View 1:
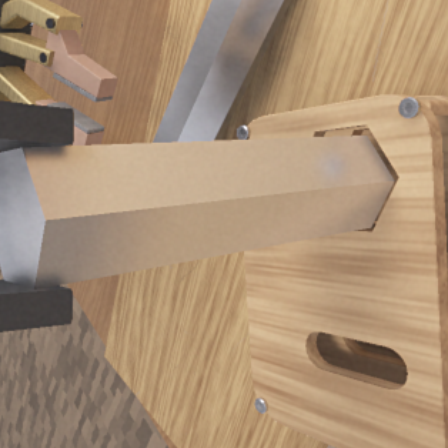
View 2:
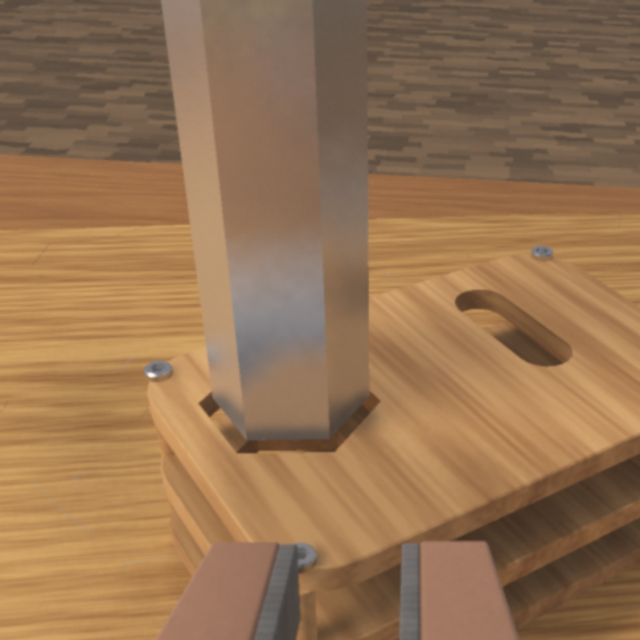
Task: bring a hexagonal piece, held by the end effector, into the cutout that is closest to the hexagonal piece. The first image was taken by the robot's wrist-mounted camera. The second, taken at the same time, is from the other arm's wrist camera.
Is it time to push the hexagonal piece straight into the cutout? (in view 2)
Yes. It's lined up and straight, so push it straight in.
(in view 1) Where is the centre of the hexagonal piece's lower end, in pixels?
(345, 182)
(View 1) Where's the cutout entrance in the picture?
(342, 179)
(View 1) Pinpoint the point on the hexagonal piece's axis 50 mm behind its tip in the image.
(239, 194)
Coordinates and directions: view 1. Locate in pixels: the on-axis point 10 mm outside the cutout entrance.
(323, 181)
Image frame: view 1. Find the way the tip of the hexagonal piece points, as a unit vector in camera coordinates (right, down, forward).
[0.84, -0.10, 0.54]
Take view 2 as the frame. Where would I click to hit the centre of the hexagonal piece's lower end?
(291, 396)
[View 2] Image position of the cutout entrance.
(290, 402)
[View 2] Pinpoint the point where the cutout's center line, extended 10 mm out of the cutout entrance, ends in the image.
(287, 365)
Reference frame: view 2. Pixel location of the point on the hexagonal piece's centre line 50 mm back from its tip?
(277, 190)
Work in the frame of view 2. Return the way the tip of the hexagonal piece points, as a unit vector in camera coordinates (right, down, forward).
[-0.04, 0.79, 0.61]
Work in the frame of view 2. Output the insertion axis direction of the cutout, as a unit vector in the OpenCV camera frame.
[-0.04, 0.80, 0.60]
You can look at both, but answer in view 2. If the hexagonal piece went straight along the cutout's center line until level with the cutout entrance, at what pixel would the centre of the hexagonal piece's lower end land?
(291, 397)
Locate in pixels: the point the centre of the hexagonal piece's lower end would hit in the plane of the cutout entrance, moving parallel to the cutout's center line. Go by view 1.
(346, 182)
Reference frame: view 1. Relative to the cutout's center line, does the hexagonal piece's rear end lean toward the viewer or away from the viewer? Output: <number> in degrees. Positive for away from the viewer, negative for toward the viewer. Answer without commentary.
0
